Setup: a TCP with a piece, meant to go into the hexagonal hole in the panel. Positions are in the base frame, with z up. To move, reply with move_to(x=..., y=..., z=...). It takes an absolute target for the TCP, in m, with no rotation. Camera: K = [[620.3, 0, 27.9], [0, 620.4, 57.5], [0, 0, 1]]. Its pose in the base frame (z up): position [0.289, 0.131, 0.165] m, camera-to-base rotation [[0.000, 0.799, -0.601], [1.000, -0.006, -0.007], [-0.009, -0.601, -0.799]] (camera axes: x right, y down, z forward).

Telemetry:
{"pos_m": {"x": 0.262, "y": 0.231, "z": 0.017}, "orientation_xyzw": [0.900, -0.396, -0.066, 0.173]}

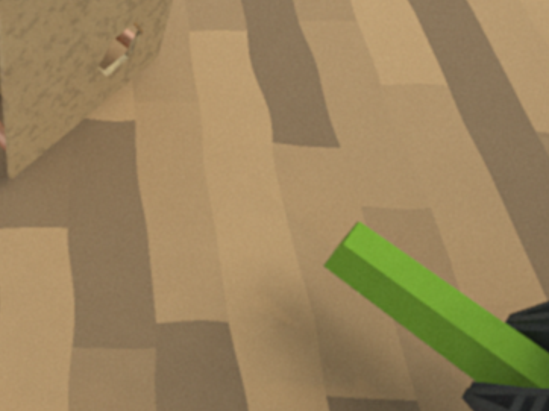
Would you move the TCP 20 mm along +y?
move_to(x=0.262, y=0.251, z=0.017)
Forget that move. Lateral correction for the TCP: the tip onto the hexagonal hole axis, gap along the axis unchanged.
move_to(x=0.261, y=0.232, z=0.023)
